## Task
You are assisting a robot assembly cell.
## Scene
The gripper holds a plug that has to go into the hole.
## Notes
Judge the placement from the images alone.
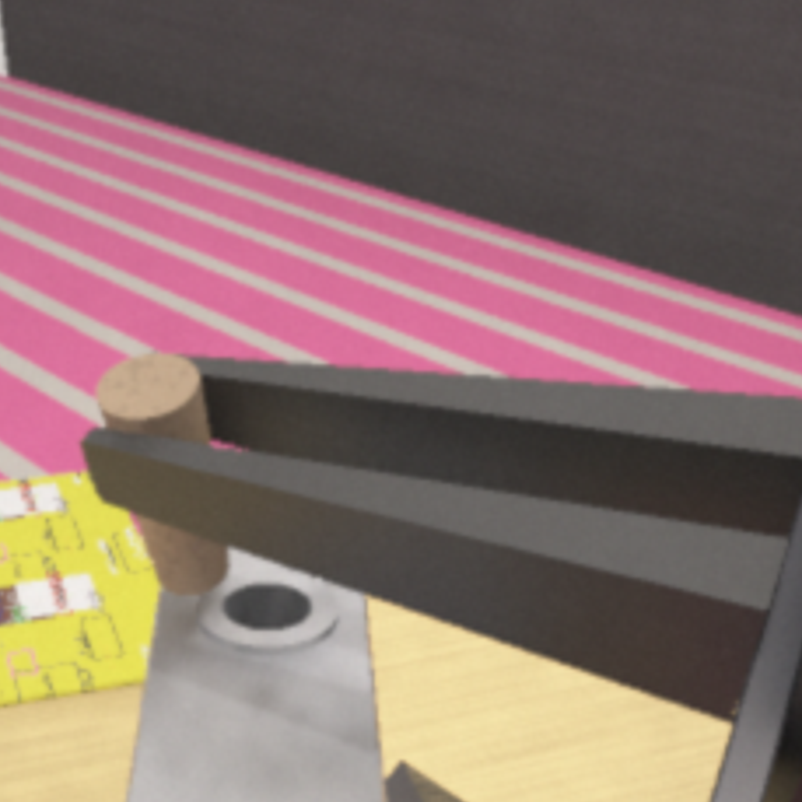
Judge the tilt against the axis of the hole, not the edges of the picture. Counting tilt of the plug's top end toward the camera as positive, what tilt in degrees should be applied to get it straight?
-14°
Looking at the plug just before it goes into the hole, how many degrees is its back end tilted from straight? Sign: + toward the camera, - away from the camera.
+14°
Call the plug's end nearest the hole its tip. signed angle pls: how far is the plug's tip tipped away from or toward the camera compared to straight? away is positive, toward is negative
+14°
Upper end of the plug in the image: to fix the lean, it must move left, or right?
right
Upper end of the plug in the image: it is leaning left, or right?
left
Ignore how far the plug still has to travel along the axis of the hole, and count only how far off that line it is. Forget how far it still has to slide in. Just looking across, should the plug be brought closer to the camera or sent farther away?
closer
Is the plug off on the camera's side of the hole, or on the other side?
the other side
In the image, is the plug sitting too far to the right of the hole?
No
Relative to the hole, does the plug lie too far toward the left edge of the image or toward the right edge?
It lies too far toward the left edge.
